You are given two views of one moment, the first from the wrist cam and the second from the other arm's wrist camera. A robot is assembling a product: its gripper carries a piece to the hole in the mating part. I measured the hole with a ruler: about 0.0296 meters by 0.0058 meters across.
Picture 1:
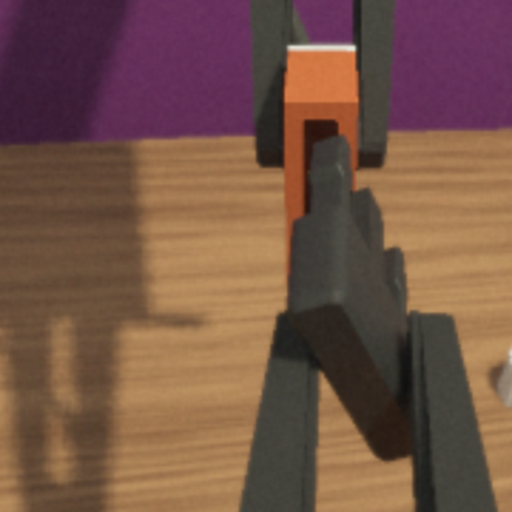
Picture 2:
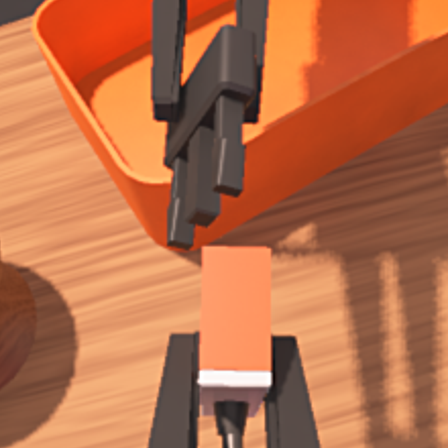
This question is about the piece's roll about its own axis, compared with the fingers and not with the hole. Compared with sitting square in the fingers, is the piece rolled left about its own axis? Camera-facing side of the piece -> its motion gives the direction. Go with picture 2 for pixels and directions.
No
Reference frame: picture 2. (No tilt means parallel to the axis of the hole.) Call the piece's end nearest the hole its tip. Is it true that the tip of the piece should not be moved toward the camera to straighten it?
Yes
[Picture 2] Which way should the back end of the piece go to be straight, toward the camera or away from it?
Toward the camera, by 7°.
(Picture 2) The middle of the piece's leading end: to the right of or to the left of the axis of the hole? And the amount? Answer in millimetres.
Left, 6.3 mm
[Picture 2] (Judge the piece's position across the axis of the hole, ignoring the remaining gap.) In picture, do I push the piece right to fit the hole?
Yes
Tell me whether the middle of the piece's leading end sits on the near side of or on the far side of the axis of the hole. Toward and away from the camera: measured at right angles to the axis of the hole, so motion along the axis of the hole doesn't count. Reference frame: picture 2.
Near side
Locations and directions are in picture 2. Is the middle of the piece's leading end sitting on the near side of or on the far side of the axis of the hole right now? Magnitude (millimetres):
Near side, 5.6 mm
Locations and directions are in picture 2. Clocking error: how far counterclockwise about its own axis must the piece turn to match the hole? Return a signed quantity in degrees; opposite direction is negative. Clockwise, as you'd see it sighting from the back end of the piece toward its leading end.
-23
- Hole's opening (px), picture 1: (320,199)
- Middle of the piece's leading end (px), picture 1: (360,203)
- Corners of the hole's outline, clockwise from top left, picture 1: (302,118), (339,119), (336,272), (302,272)
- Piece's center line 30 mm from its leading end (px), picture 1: (362,343)
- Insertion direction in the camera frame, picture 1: [0.01, -0.54, 0.84]
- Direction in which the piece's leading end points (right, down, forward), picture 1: [0.02, -0.63, 0.77]
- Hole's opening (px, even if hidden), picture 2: (233,280)
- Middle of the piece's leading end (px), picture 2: (202,219)
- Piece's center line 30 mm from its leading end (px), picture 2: (207,99)
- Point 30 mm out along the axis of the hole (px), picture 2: (234,145)
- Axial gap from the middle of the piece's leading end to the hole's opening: 10.3 mm
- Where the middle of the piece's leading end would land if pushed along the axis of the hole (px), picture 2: (200,270)
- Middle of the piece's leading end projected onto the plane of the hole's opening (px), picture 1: (359,170)
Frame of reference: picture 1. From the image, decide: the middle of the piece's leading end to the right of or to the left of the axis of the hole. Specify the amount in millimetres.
Right, 6.5 mm
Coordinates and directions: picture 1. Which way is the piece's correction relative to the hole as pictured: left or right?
Left
